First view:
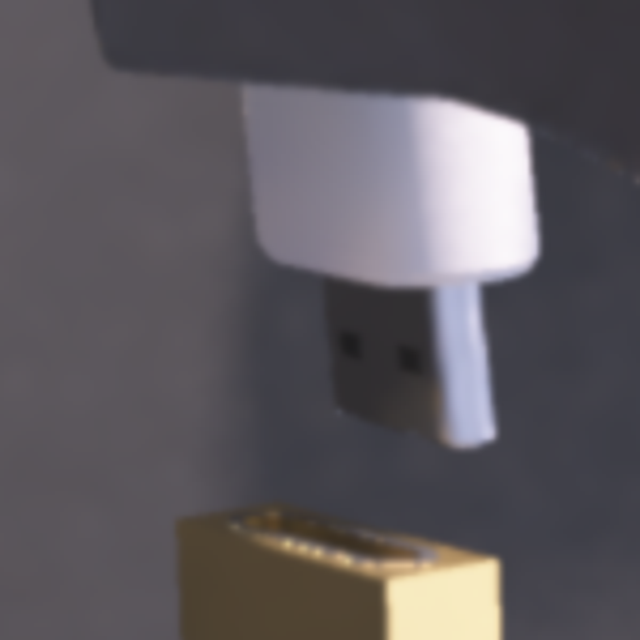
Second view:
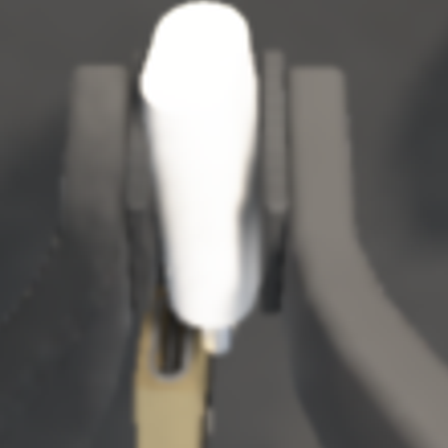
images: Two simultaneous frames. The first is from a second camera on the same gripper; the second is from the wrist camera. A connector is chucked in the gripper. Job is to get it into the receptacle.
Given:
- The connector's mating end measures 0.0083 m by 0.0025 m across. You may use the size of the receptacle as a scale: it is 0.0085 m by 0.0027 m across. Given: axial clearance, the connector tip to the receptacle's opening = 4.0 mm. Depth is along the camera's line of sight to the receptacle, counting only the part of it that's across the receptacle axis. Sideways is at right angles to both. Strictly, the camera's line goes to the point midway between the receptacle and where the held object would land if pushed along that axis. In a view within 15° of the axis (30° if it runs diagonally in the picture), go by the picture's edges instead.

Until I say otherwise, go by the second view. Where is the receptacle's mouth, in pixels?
[171, 337]
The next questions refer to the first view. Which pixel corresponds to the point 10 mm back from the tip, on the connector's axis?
[387, 188]
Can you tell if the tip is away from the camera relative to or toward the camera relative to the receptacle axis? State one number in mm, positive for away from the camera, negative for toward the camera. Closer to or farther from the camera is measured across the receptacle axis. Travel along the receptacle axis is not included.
3.7
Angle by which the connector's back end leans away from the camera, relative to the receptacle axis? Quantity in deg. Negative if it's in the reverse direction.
-3
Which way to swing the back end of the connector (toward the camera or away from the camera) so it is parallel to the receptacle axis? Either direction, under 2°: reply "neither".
Away
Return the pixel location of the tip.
[413, 426]
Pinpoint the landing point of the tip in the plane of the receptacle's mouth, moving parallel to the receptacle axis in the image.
[417, 522]
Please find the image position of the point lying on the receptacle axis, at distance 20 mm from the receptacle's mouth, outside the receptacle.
[308, 48]
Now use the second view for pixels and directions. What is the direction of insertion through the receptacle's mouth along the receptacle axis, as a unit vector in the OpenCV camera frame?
[0.01, 0.67, 0.74]
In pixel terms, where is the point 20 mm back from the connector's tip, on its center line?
[209, 179]
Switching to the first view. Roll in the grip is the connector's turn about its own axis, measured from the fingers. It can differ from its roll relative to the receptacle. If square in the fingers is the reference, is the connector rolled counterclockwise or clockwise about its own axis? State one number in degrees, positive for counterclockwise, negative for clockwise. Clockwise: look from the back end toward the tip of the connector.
-12
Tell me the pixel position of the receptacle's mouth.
[329, 538]
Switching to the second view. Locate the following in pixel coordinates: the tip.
[225, 316]
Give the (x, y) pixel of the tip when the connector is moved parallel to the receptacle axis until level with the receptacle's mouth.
[224, 340]
